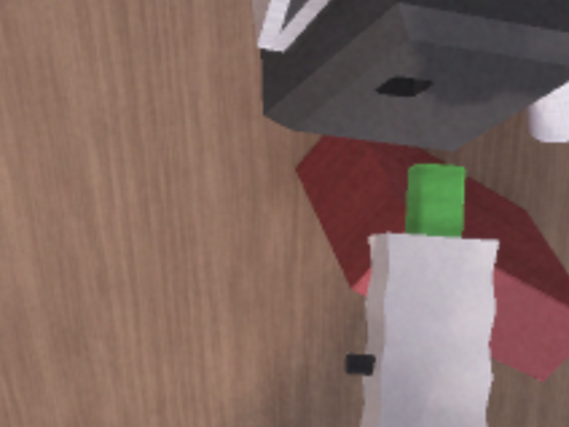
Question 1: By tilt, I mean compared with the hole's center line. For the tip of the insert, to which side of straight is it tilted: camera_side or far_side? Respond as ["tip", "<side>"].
["tip", "camera_side"]
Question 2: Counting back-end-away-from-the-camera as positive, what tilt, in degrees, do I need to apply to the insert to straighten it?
-11 degrees
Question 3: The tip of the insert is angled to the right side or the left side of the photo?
It is angled to the right side.
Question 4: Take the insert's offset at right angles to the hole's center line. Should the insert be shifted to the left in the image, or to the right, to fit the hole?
It should be shifted to the left.
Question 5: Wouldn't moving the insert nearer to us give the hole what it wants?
No
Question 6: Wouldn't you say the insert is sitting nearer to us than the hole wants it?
Yes
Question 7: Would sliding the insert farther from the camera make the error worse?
No
